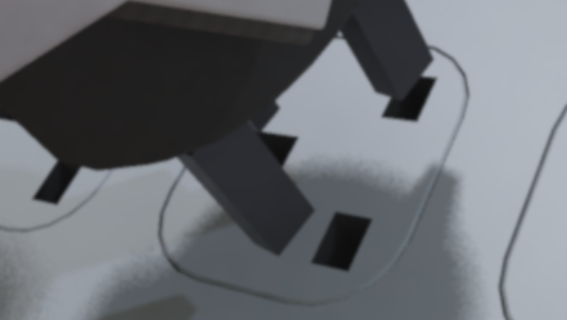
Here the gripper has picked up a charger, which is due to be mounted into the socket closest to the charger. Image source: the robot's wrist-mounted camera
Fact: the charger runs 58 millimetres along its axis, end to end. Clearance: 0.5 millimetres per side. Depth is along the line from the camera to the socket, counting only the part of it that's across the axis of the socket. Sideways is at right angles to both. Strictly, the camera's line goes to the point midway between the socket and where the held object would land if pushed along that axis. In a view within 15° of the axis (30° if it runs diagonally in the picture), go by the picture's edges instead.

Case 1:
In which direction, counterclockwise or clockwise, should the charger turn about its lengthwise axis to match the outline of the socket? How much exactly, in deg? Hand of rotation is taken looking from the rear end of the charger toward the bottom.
Counterclockwise, 15°
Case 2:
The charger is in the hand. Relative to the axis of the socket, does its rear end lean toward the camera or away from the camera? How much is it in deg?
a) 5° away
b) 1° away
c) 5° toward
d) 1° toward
a
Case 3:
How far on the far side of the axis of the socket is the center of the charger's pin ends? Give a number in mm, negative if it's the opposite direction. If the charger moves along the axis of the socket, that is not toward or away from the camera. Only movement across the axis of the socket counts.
-4
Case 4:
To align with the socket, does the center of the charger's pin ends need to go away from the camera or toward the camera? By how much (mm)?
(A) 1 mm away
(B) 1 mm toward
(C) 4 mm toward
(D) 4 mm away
D
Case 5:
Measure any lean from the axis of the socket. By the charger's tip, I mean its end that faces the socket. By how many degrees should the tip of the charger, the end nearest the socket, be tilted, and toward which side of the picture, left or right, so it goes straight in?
5° to the left
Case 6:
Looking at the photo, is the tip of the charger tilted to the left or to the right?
To the right.
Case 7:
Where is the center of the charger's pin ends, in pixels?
(291, 130)
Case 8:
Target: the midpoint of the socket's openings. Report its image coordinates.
(310, 155)
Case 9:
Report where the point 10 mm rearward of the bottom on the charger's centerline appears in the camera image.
(248, 71)
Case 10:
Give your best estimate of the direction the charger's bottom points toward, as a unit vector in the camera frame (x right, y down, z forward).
[0.42, 0.55, 0.72]
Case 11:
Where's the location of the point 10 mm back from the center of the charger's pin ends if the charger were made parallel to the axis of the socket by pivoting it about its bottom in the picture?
(258, 71)
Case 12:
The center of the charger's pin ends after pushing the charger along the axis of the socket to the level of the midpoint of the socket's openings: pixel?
(317, 176)
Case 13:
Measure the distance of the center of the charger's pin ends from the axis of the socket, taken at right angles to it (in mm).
4 mm
